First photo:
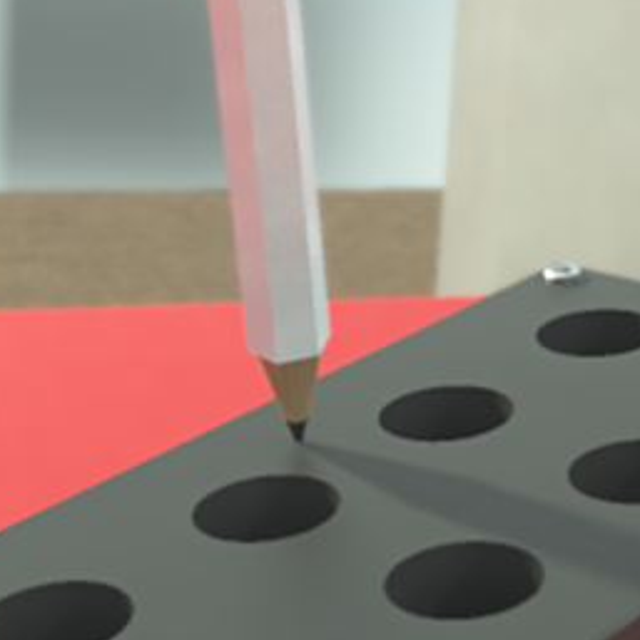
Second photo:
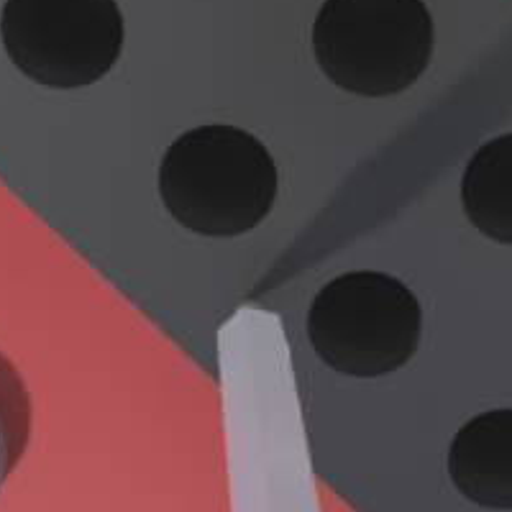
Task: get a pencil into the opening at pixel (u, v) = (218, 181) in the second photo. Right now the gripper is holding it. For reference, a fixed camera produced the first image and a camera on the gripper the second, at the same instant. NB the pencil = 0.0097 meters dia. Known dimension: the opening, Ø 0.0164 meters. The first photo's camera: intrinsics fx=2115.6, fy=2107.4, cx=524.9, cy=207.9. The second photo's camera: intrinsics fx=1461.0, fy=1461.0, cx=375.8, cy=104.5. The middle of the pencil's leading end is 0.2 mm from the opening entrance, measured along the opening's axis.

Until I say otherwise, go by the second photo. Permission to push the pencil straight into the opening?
Not yet. Swing the pencil's back end 7° left and 3° to the far side, pivoting on its leading end. Move the pencil 0.79 cm left and 1.62 cm to the near side. Then guide it straight in.
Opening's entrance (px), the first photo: [446, 412]
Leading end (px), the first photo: [298, 439]
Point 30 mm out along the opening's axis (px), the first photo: [425, 176]
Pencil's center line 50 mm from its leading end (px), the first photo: [258, 45]
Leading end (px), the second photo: [247, 301]
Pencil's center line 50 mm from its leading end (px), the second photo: [271, 478]
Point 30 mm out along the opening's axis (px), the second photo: [192, 263]
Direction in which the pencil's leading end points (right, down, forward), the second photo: [-0.14, -0.25, 0.96]
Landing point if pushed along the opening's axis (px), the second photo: [247, 300]
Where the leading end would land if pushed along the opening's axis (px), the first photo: [298, 441]

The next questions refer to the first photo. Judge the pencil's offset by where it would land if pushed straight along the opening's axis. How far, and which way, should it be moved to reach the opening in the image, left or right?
17.7 mm right

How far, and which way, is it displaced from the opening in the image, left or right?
17.7 mm left
